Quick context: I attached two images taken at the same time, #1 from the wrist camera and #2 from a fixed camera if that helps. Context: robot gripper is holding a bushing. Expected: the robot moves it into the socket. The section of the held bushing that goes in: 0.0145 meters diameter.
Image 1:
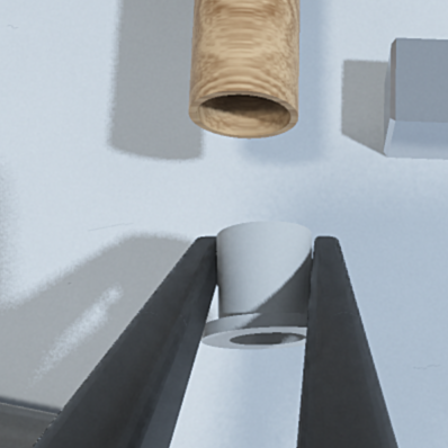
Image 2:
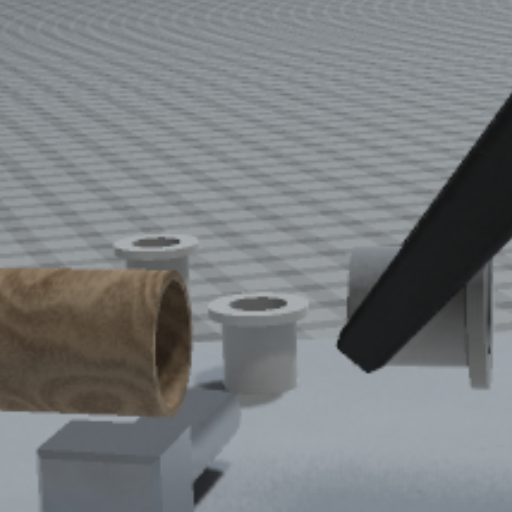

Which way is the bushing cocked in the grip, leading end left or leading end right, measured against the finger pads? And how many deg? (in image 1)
3 degrees left

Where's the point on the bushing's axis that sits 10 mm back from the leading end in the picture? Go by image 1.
(266, 299)

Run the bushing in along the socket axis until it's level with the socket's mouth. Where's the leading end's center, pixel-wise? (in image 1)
(267, 104)

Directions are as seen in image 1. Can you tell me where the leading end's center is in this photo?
(264, 235)

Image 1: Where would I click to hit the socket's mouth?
(243, 116)

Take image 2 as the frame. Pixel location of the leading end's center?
(354, 305)

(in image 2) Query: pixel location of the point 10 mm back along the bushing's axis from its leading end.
(438, 306)

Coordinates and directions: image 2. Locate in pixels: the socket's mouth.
(173, 343)

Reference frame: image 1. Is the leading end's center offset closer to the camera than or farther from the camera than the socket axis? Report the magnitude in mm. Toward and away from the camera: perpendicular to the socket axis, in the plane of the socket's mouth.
5 mm closer

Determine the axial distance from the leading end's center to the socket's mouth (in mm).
22

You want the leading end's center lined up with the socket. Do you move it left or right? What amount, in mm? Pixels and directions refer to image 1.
4 mm left

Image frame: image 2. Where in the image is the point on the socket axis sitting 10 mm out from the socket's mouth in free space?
(252, 346)

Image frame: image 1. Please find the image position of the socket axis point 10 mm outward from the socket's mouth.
(242, 172)

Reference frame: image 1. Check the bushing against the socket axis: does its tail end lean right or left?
Right

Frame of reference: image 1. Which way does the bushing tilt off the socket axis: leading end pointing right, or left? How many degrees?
3 degrees left

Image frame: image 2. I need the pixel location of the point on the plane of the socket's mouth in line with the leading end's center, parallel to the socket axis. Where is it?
(180, 301)

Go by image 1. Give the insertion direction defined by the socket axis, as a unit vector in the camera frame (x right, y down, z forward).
[0.00, -0.96, 0.26]

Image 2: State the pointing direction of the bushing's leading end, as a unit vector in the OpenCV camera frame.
[-0.97, 0.01, 0.25]

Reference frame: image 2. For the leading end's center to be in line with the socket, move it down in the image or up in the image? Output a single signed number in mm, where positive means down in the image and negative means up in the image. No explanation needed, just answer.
5

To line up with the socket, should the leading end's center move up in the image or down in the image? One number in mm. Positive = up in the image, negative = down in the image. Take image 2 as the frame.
-5
